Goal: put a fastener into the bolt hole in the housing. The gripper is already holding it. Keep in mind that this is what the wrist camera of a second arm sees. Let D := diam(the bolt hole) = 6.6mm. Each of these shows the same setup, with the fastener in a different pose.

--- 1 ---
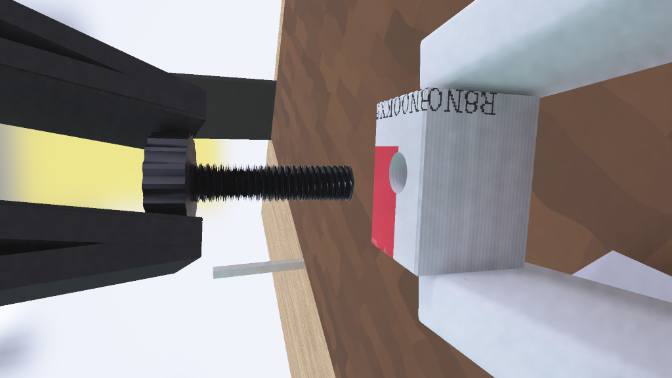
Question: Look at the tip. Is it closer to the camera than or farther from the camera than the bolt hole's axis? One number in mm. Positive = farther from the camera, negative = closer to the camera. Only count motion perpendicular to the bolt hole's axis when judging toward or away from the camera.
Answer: 4
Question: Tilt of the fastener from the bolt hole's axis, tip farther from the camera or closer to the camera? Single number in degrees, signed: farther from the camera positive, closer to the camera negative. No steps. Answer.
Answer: 0
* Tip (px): [349, 183]
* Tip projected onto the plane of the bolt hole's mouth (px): [388, 183]
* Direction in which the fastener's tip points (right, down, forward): [0.96, 0.00, 0.27]

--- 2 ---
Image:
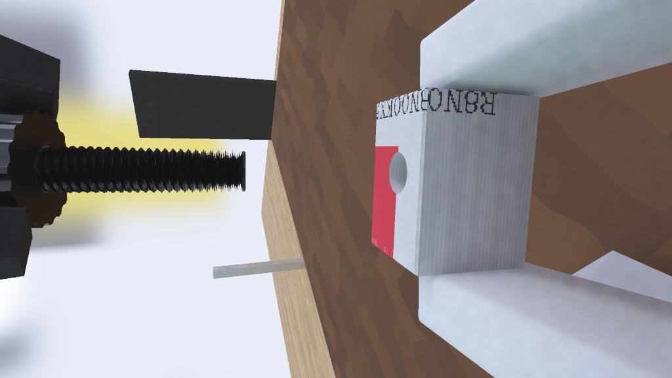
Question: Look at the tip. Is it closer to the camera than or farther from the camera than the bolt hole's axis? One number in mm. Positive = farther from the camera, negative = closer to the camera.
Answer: 0
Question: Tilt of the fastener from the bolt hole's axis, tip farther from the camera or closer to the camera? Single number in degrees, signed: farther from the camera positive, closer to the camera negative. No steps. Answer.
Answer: 0
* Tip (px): [245, 171]
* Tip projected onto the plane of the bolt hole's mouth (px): [397, 172]
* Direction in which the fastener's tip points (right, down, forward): [0.96, 0.00, 0.27]

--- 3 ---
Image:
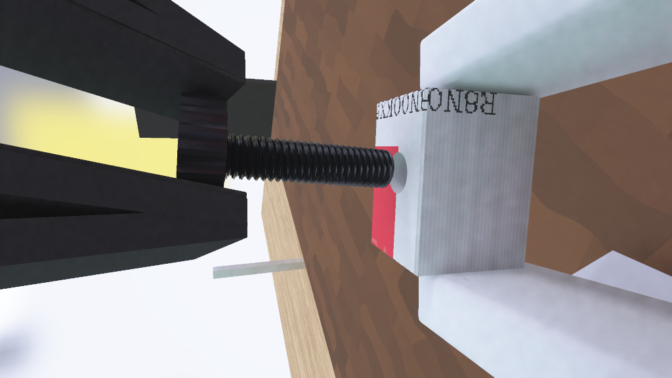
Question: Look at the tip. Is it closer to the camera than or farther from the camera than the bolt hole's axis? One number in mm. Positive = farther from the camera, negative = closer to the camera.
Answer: -1
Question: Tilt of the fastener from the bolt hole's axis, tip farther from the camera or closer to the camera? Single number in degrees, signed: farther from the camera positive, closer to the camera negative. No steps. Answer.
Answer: 8
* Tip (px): [384, 169]
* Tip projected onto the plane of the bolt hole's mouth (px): [401, 169]
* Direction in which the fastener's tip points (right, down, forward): [0.92, 0.05, 0.40]
